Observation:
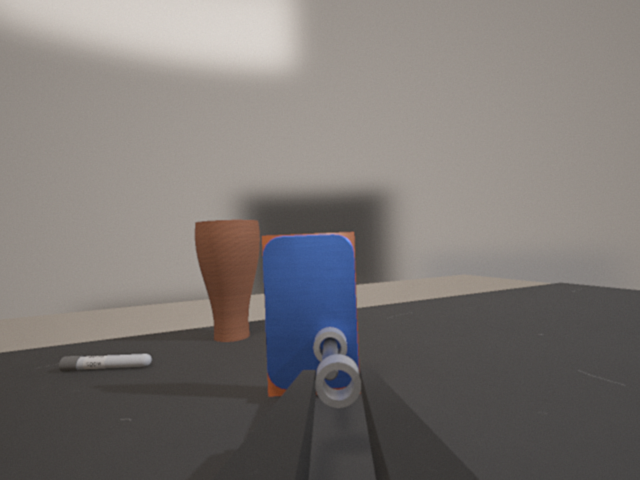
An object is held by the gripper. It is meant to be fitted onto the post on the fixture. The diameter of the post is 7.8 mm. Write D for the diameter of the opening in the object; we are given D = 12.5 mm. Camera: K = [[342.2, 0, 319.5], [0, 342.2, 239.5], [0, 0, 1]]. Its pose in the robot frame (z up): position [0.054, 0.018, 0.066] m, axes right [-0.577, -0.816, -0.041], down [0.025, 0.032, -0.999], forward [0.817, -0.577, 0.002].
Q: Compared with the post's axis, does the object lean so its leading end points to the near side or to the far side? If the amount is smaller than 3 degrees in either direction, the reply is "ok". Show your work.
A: If it were straight, the object would be seen about 22° from end-on
It's seen about 22° from end-on
Its rear end leans 22 - 22 = 0°
Final answer: ok
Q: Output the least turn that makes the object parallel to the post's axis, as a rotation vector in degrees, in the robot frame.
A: [0, 0, 0]
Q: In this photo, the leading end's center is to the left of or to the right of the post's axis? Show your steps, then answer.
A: Leading end at (337,375), post at (329,372)
Gap along the axis ≈ 6.8 mm
Pushed straight on, it lands at (337,369)
Its miss has a component of 7.8 px right
Scale that way ≈ 2.19 px/mm
Offset = 7.8 / 2.19 = 3.6 mm
Final answer: Right
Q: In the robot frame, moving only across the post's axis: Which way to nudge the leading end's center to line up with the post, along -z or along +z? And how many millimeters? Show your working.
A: Move right ≈ -3.6 mm, along [-0.61, -0.79, -0.03]
Move to the far side ≈ 1.4 mm, along [0.02, 0.02, -1.00]
z: -3.6 × -0.03 + 1.4 × -1.0 = -1.3 mm
Final answer: -z, 1.3 mm
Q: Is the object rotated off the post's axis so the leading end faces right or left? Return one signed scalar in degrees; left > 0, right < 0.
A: 0
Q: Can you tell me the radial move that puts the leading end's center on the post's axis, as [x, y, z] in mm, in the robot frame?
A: [2.2, 2.9, -1.3]
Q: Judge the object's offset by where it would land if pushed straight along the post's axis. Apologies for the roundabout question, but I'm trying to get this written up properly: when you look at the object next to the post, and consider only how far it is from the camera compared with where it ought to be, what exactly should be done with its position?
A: Move it farther from the camera
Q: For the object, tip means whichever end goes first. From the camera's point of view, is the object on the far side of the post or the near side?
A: The near side
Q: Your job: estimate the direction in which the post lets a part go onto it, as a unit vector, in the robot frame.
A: [0.80, -0.61, 0.00]
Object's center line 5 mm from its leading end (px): (338,380)
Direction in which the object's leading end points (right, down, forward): [0.04, 0.00, 1.00]
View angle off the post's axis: 21 degrees
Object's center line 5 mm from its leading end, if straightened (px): (338,380)
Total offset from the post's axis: 3.8 mm
